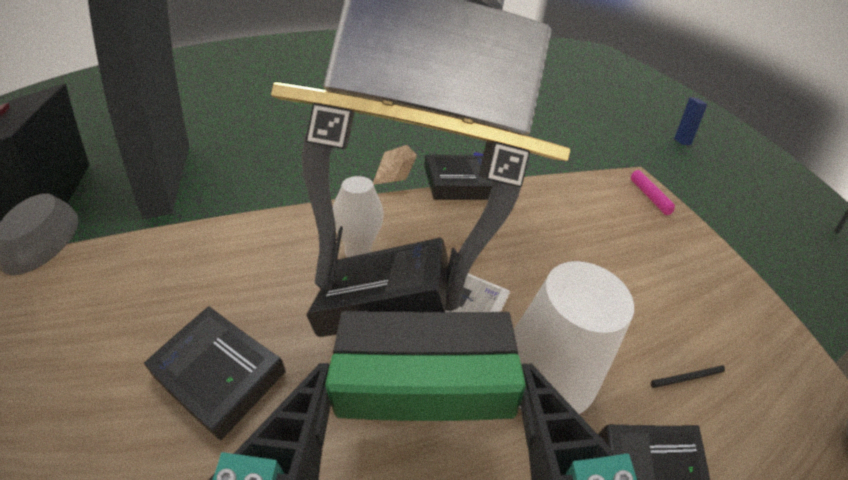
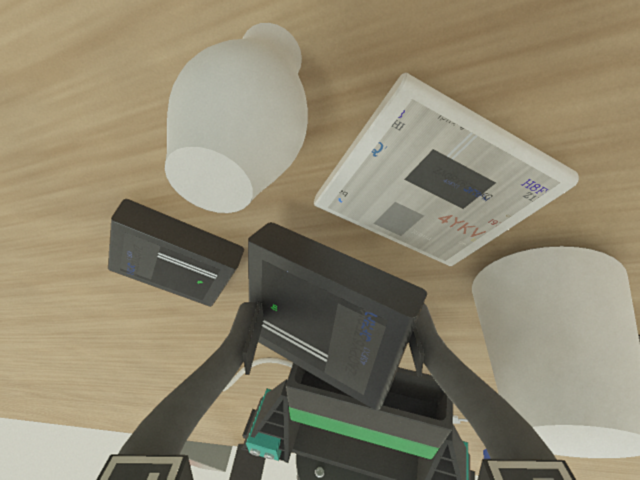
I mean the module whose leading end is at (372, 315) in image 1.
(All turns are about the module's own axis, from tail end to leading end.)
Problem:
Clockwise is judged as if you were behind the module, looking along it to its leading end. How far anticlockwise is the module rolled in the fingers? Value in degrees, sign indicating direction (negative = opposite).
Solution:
-29
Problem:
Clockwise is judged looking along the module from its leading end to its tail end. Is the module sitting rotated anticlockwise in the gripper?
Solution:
Yes
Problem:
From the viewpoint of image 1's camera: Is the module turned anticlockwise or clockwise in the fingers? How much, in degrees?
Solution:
Anticlockwise, 29 degrees
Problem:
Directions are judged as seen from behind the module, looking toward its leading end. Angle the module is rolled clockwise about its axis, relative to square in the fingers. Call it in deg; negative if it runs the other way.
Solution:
29
